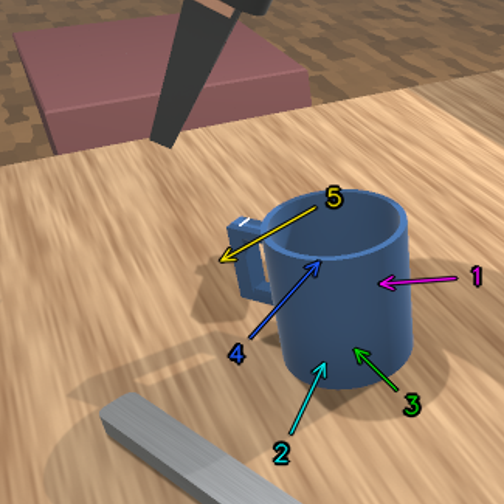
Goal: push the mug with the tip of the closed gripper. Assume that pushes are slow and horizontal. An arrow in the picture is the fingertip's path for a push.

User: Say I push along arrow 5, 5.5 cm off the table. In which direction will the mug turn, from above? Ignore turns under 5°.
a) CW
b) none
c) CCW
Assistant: c

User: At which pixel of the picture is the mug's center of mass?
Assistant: [333, 293]

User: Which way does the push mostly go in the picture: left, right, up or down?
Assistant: left

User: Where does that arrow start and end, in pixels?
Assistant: From [315, 207] to [221, 260]
